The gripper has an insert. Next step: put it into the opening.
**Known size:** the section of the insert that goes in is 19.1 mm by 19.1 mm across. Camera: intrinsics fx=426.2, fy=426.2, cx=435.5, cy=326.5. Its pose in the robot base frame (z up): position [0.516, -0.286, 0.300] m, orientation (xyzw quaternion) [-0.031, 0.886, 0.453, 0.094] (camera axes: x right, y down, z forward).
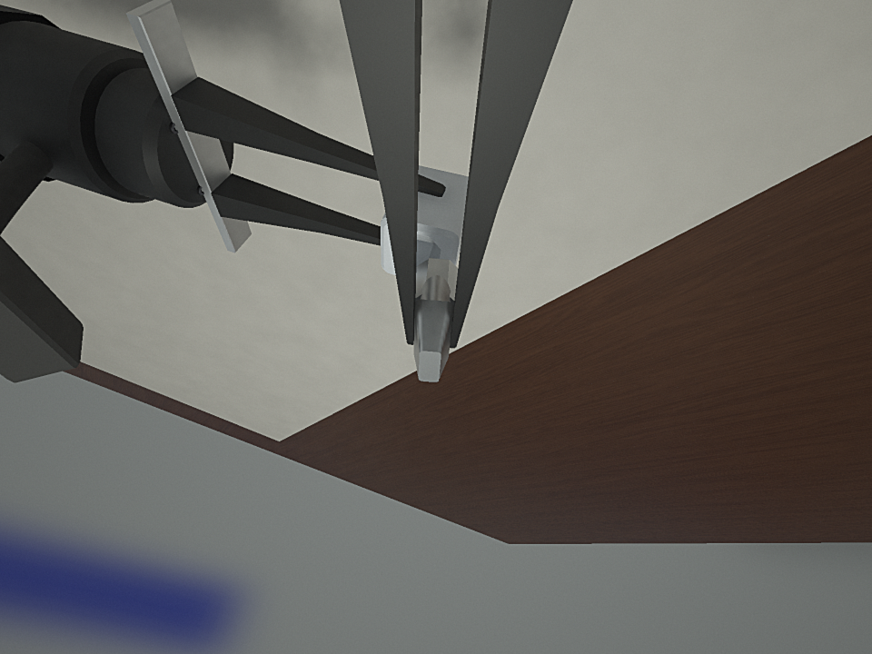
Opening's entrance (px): x=417, y=251
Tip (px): x=437, y=276
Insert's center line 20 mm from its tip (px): x=434, y=312
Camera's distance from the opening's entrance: 18.5 cm
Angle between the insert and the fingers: 90.0°
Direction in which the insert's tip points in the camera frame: [0.07, -0.75, 0.65]
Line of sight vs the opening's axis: 46.3°
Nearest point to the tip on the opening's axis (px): x=409, y=273
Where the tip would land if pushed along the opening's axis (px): x=444, y=252
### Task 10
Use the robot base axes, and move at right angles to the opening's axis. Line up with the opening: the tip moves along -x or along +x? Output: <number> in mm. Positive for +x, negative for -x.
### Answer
12
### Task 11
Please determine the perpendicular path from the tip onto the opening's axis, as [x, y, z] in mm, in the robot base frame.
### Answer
[11.8, 1.2, -0.3]
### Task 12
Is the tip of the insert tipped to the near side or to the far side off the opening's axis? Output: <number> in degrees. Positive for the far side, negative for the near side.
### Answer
7.2
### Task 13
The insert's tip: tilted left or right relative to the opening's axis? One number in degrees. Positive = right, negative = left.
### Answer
-7.4
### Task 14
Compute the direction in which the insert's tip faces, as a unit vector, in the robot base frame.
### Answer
[0.13, 0.09, -0.99]
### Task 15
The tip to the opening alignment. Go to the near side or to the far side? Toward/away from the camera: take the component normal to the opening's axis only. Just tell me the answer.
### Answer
Far side
